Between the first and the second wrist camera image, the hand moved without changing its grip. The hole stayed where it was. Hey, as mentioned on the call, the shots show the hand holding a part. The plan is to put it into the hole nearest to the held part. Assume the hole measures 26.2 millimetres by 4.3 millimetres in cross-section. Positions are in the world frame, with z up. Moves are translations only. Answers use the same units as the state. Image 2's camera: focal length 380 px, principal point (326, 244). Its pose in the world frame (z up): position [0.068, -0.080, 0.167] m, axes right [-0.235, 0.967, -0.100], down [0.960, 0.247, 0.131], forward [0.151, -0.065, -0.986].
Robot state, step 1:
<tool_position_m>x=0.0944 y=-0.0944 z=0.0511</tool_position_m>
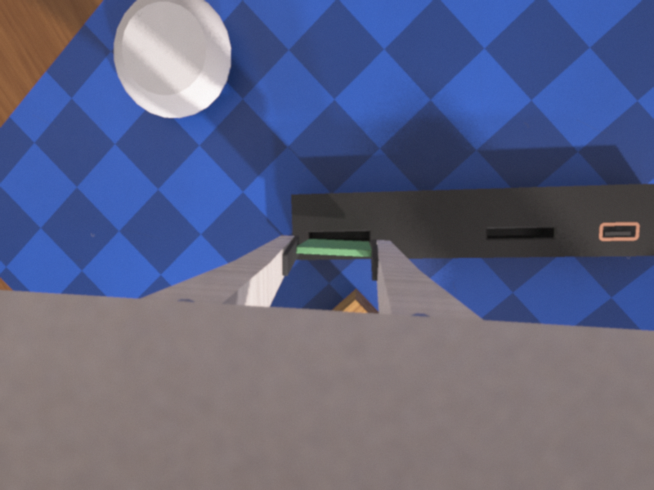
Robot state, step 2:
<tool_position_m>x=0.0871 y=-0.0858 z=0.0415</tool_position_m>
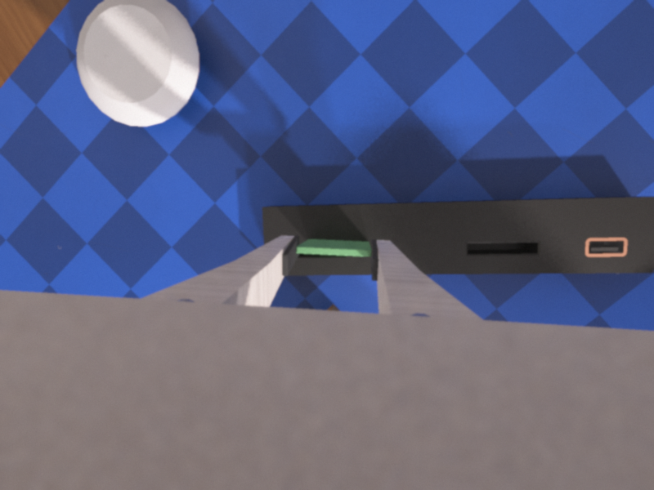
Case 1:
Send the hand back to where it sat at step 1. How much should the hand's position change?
x=0.0073 y=-0.0086 z=0.0096

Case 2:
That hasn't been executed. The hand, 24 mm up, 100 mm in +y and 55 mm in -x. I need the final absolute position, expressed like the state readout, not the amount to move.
x=0.0321 y=0.0142 z=0.0655
